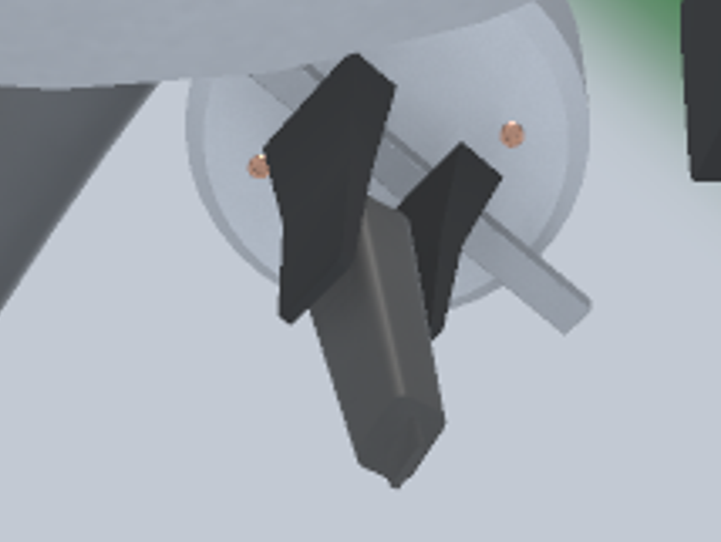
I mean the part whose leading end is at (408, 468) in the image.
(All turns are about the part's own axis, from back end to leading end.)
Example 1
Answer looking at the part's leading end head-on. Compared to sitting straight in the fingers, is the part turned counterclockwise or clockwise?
Counterclockwise
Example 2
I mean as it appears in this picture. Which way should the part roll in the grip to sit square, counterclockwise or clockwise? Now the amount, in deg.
Clockwise, 10.3 degrees
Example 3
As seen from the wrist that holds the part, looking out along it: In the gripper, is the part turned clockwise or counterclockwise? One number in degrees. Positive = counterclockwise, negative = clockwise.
-10.3
